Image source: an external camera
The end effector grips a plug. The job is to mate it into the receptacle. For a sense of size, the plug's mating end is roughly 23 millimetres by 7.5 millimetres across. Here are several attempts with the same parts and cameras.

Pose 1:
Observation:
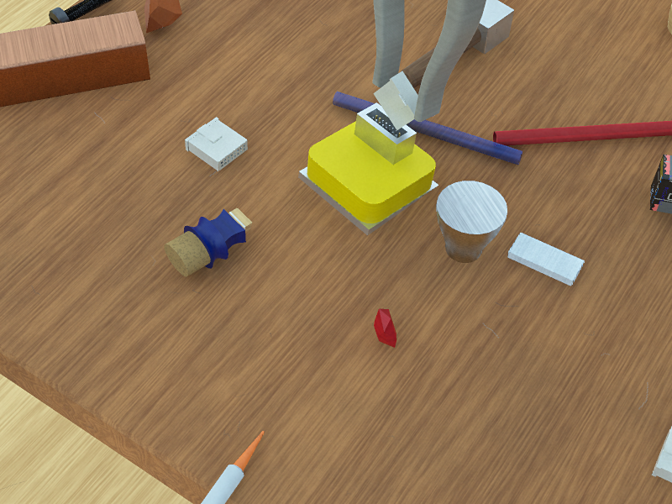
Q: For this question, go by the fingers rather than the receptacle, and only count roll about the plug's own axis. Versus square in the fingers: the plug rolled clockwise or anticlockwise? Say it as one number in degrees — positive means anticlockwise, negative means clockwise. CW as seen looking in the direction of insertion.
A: 2
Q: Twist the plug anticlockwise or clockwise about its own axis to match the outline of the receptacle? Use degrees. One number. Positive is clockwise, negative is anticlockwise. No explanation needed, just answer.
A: 0
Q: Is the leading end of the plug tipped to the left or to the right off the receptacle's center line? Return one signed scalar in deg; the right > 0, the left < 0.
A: -20
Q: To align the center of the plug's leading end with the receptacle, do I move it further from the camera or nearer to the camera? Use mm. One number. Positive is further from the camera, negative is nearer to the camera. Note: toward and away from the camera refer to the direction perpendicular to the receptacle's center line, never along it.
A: -2.5

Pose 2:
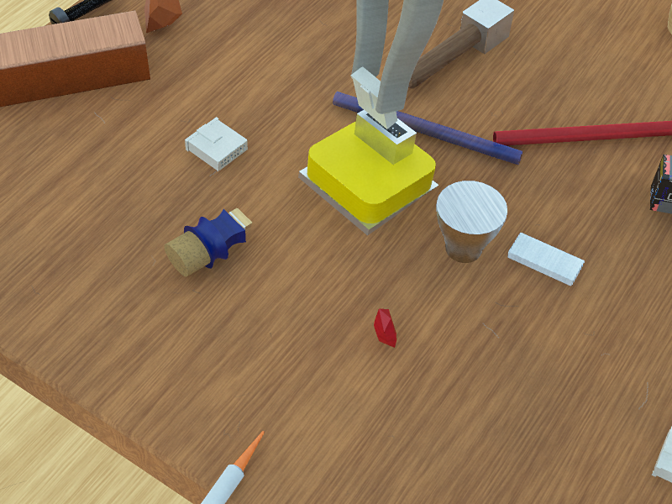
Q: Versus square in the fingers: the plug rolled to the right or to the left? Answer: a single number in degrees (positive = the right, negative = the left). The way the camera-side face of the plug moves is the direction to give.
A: 14
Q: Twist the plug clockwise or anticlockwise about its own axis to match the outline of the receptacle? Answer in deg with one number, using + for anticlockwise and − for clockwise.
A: 3
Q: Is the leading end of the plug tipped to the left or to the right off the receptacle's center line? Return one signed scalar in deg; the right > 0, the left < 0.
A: 13
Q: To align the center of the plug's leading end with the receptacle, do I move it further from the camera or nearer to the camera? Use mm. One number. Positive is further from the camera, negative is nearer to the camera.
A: -1.1

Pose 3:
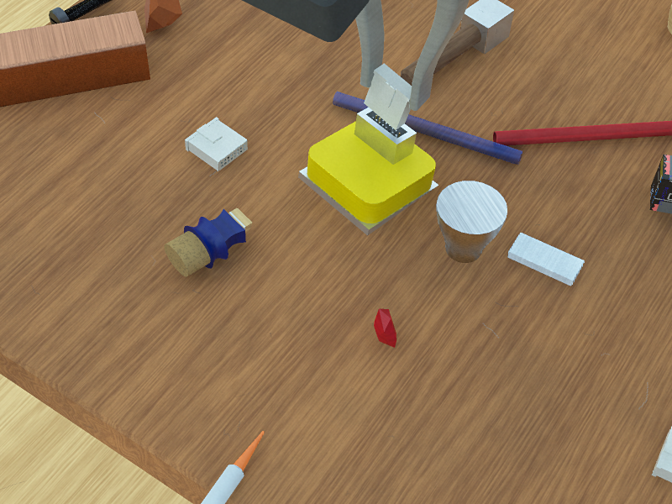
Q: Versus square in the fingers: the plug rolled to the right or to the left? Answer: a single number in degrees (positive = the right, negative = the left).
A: -8
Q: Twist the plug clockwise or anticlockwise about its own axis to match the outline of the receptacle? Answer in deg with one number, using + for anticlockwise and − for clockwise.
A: -6
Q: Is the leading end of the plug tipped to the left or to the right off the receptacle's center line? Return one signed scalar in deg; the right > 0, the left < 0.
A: -8
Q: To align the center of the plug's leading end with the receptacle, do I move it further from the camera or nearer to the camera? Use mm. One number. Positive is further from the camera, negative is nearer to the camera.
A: 1.4

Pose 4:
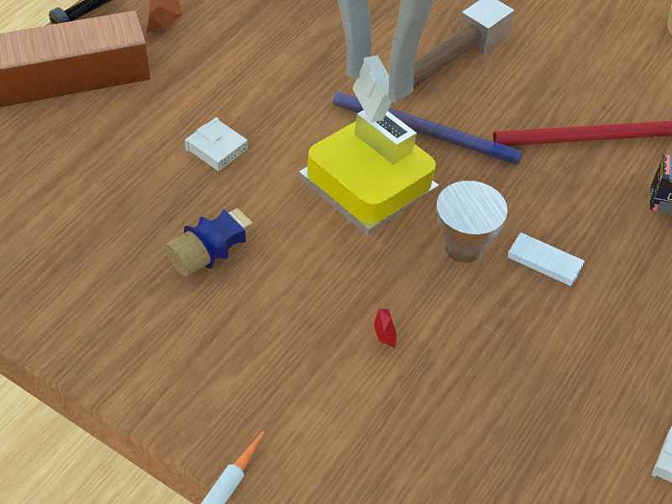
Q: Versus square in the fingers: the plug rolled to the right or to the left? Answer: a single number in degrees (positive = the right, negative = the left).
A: -16
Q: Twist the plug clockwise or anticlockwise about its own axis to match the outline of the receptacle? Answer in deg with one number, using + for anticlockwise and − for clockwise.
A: 16
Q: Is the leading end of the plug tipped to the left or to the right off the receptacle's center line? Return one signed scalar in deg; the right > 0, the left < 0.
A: -11
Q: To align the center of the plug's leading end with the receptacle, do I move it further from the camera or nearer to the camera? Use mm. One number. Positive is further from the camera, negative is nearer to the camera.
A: -3.7

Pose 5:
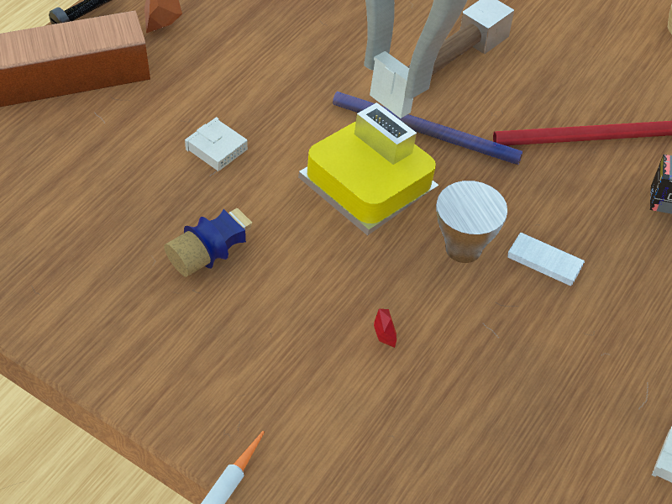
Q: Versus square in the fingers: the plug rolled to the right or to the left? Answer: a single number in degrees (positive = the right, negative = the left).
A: 0
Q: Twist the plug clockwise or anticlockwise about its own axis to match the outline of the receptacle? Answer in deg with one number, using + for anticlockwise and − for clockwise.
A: 0
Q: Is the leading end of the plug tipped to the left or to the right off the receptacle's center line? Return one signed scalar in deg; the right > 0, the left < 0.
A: 0
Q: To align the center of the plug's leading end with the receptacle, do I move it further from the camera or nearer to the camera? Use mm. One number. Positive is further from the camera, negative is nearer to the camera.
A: 0.0

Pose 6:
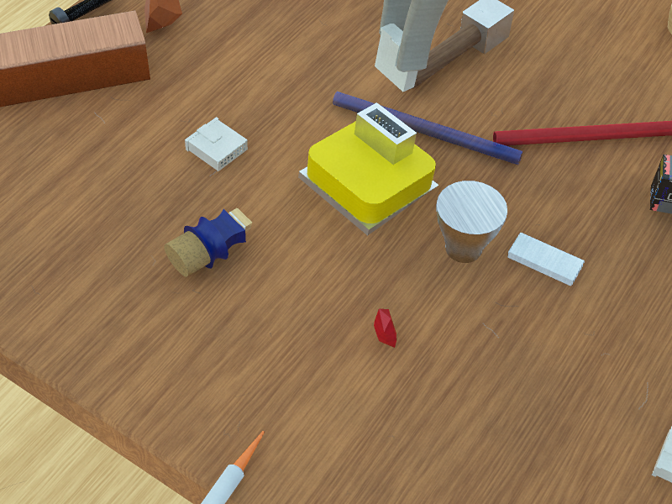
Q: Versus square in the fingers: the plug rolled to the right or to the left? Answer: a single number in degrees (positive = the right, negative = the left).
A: 23
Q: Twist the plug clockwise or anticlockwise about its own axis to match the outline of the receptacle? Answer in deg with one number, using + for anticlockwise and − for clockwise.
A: 4
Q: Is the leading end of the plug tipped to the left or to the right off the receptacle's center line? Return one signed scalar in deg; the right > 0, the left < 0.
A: -2
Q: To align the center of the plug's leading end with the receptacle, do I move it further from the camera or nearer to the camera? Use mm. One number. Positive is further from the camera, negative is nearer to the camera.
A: -5.7

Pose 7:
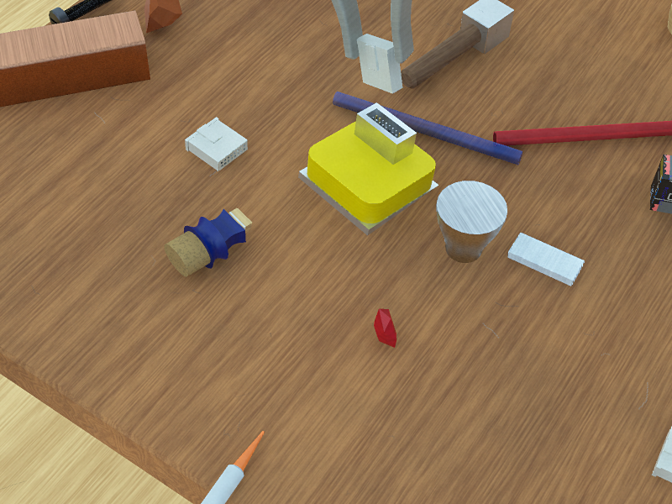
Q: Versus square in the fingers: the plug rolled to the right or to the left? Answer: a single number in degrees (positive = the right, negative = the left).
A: -22
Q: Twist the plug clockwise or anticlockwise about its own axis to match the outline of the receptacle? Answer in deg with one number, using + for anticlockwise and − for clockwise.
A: 2
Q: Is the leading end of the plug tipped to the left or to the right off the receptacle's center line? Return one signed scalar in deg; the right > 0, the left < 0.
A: 15
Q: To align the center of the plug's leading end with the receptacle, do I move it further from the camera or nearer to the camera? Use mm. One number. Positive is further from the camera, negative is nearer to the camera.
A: -10.6

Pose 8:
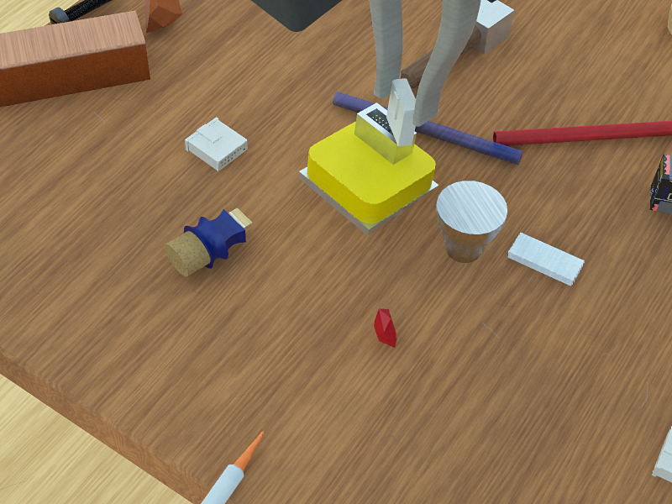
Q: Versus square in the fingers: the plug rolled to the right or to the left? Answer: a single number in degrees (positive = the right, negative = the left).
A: -29
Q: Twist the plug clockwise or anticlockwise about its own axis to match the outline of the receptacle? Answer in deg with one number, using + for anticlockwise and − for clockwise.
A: 29
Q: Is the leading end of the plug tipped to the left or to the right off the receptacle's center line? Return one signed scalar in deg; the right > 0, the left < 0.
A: 0
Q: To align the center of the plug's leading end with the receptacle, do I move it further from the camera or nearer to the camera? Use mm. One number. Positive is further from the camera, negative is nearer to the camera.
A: 7.7
